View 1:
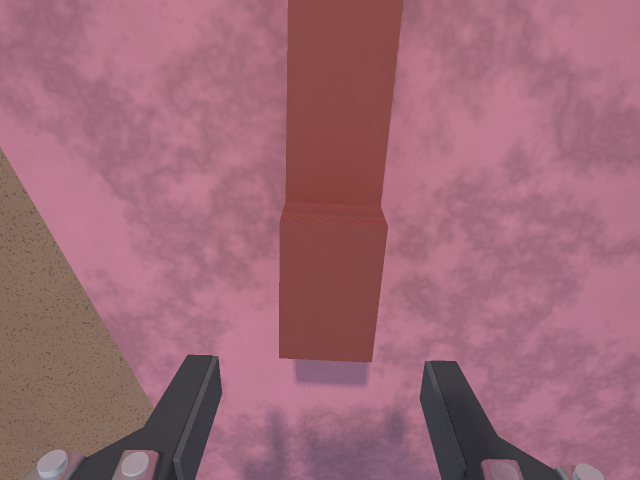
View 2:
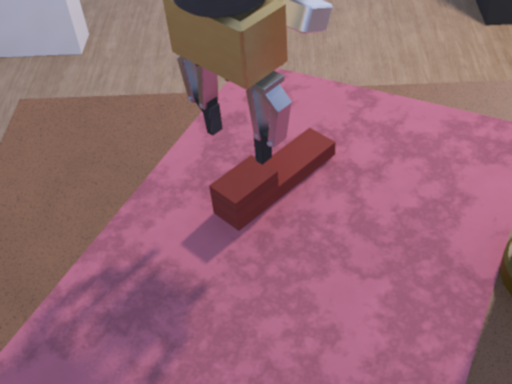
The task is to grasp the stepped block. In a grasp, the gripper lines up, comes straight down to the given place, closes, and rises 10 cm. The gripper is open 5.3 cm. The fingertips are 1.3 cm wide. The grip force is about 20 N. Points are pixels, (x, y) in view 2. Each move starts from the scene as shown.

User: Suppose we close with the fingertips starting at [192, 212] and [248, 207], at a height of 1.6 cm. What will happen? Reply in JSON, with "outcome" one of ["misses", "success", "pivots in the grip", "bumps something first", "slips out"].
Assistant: {"outcome": "bumps something first"}

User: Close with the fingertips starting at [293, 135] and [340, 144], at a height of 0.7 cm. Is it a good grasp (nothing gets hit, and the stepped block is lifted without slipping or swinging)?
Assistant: No.

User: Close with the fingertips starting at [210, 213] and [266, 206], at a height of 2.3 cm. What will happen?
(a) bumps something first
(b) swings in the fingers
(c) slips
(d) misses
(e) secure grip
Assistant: c

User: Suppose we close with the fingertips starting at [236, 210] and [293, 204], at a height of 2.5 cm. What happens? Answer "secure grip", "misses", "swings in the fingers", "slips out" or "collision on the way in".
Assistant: collision on the way in

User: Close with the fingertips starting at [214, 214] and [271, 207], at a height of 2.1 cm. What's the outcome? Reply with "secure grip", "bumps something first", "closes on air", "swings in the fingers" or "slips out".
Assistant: slips out

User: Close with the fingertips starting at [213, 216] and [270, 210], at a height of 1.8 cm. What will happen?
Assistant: It slips out as the fingers close.

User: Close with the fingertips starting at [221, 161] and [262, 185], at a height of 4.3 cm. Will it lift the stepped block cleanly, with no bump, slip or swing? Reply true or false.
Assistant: false
